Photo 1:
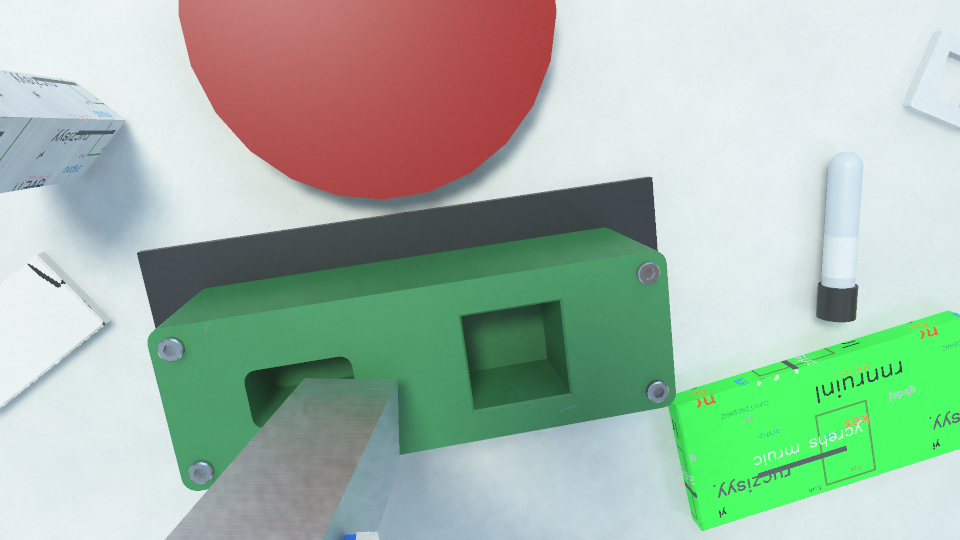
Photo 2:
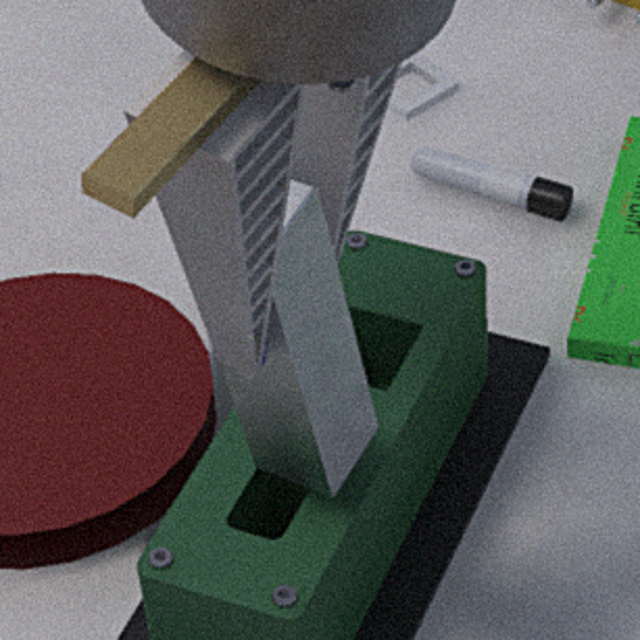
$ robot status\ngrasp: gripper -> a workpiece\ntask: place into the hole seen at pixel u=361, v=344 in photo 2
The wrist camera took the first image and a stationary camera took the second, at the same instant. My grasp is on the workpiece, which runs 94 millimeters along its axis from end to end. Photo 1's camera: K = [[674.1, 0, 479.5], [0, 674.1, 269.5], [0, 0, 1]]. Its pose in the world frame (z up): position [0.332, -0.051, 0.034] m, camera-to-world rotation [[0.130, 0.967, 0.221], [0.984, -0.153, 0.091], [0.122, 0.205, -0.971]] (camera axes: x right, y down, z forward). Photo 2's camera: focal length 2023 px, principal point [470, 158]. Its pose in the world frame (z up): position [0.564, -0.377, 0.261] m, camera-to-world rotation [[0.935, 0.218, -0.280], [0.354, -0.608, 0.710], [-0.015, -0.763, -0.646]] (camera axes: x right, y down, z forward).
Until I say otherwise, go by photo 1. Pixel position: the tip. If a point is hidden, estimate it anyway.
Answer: [353, 421]
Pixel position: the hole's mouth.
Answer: [517, 356]
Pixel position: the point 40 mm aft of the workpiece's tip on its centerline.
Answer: [305, 508]
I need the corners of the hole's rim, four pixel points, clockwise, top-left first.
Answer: [461, 316], [560, 300], [570, 394], [474, 410]
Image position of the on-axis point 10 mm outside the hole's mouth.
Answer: [524, 369]
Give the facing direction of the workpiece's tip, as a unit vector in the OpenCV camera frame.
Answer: [0.04, -0.19, 0.98]
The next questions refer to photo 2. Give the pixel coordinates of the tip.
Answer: [317, 448]
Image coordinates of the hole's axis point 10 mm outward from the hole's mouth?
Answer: [359, 318]
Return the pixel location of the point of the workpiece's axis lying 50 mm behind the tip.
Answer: [282, 329]
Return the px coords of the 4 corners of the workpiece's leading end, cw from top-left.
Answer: [303, 401], [375, 429], [332, 496], [259, 466]
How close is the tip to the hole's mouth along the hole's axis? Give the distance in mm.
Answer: 7 mm
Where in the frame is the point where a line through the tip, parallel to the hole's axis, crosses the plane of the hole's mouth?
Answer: [319, 467]
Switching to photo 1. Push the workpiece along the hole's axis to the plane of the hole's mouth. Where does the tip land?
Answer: [354, 410]
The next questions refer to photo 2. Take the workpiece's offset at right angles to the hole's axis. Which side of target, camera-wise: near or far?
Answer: Near.
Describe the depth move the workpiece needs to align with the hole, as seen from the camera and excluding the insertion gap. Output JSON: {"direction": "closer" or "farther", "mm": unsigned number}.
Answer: {"direction": "farther", "mm": 42}
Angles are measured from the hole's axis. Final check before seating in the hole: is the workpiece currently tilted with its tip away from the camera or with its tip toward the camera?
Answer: It is tilted with its tip 7° away from the camera.
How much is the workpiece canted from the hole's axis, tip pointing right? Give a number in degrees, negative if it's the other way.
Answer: +6
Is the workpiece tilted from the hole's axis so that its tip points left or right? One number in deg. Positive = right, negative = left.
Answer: +6
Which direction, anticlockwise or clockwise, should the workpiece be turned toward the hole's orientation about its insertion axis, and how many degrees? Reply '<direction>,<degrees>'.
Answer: anticlockwise,8
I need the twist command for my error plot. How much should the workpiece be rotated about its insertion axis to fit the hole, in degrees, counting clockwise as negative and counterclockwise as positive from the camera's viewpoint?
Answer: 8°
